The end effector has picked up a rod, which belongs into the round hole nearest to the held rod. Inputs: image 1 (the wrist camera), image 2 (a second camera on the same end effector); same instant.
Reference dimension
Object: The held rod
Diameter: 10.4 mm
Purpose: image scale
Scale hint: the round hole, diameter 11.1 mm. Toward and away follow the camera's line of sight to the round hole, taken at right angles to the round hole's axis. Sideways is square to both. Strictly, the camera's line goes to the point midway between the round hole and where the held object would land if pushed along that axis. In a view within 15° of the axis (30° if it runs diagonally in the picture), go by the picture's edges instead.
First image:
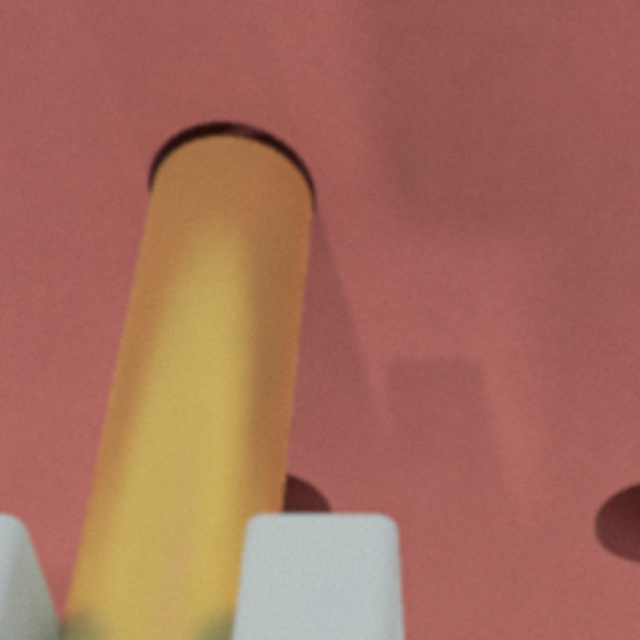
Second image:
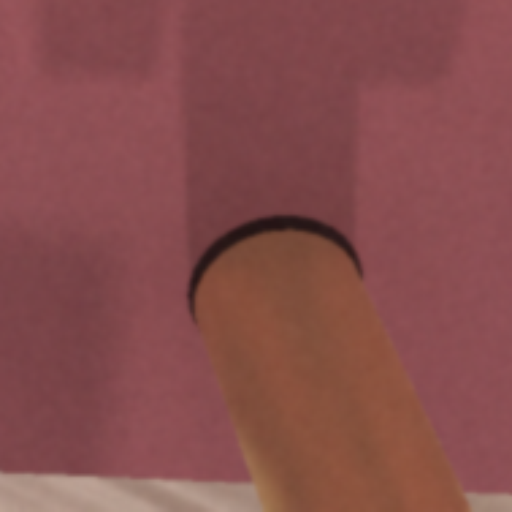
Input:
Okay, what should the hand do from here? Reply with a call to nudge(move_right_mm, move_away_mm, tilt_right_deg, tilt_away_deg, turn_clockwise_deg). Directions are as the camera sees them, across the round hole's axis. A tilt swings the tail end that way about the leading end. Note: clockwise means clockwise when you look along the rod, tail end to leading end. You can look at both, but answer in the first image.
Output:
nudge(-0.2, 0.0, 0, 0, 0)

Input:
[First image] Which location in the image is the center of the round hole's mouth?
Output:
(232, 192)

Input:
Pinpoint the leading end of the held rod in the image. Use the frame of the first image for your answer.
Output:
(234, 193)

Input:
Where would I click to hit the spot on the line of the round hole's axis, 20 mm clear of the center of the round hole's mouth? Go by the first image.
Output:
(198, 406)

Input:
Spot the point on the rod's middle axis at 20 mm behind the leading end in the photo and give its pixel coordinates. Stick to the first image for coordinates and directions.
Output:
(201, 408)

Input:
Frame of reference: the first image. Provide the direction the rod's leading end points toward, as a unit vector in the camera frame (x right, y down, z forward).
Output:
[0.00, -0.78, 0.63]

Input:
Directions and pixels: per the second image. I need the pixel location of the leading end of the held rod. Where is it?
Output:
(273, 289)

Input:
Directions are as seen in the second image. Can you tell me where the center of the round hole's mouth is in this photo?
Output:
(275, 287)

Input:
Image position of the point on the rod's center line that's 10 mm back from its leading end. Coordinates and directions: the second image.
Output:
(316, 394)

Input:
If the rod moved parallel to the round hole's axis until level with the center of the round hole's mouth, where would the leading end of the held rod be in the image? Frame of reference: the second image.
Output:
(272, 287)

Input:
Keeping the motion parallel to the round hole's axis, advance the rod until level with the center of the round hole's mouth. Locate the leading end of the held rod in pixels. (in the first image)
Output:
(234, 192)
